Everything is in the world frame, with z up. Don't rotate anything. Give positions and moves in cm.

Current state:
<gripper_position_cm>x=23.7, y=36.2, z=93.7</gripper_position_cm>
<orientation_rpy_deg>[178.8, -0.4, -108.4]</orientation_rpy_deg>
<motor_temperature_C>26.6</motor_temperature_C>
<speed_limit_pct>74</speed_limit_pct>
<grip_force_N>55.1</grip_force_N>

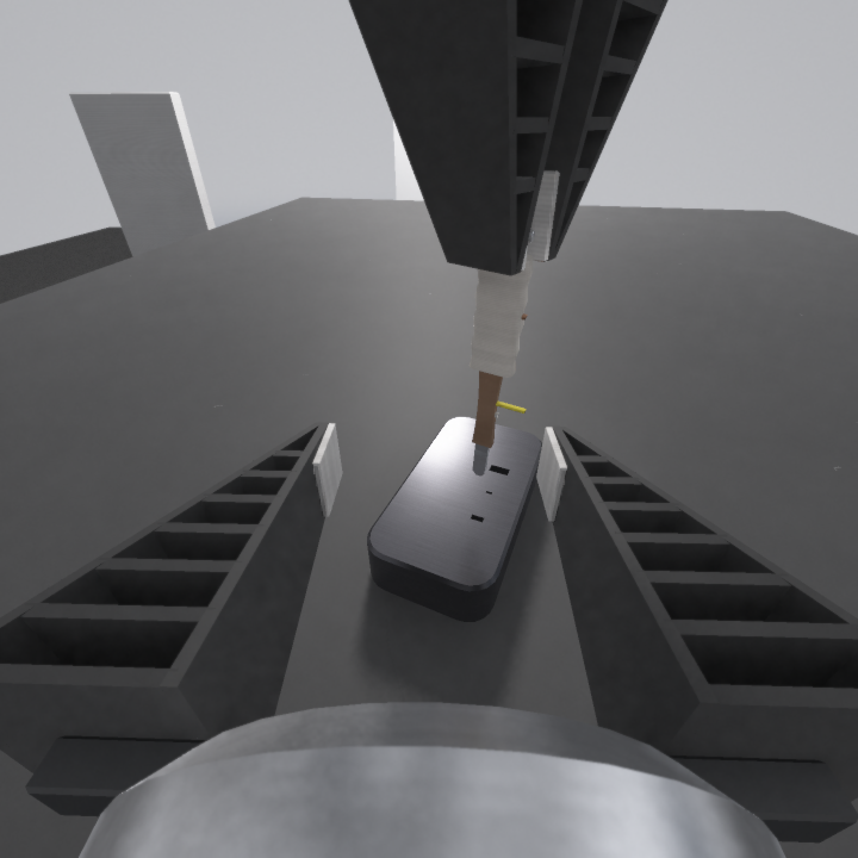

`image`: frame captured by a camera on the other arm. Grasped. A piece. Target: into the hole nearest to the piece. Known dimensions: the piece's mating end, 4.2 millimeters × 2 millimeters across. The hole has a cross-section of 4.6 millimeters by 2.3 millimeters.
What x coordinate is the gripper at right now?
23.7 cm
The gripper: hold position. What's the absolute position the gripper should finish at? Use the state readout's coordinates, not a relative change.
x=23.7, y=36.2, z=93.7
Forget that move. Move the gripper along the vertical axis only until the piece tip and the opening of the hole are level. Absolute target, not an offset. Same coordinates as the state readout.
x=23.7, y=36.2, z=91.9
